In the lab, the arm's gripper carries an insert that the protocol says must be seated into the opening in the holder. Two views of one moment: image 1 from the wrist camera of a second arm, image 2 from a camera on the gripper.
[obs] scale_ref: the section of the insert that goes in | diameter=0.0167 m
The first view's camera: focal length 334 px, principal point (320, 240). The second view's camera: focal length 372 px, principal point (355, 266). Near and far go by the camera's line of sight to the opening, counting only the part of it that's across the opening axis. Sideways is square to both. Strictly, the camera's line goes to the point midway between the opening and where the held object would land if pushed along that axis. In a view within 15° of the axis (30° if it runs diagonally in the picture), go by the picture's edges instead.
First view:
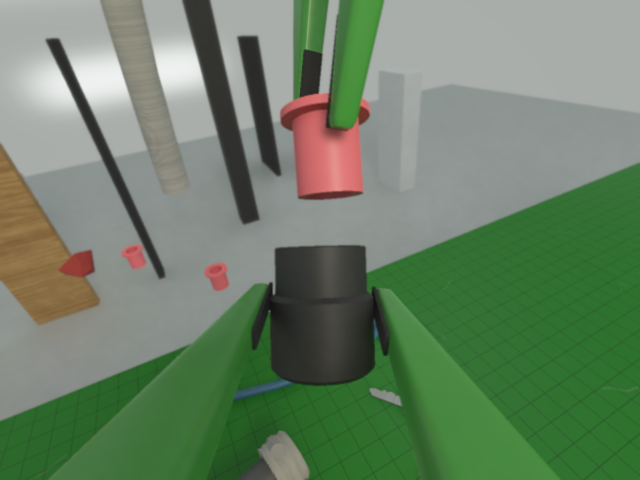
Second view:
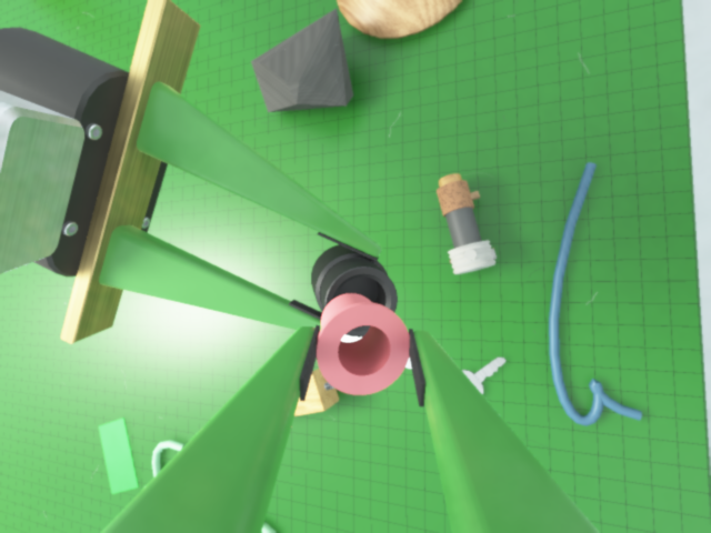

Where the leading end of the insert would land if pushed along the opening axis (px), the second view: (342, 306)
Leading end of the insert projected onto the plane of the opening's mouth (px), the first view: (331, 245)
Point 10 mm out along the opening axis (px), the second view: (369, 314)
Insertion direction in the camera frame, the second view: [-0.21, -0.25, 0.95]
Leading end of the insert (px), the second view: (349, 321)
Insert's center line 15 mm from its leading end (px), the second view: (359, 340)
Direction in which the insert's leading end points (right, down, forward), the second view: [-0.18, -0.19, 0.97]
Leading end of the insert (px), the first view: (330, 195)
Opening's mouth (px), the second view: (362, 303)

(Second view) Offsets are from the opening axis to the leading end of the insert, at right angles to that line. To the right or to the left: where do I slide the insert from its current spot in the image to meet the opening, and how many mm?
To the right, 6.0 mm

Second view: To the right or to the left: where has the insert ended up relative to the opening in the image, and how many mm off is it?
To the left, 6.0 mm

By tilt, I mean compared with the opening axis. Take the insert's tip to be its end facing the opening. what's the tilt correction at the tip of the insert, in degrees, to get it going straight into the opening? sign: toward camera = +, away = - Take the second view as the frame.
+4°

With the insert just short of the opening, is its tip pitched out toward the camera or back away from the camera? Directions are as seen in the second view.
Back away from the camera
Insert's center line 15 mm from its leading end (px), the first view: (326, 136)
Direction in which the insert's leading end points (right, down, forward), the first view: [0.07, 1.00, 0.01]
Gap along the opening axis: 12.8 mm
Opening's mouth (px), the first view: (320, 246)
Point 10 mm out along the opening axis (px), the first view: (319, 210)

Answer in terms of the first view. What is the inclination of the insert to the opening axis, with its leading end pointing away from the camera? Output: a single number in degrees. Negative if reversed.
3
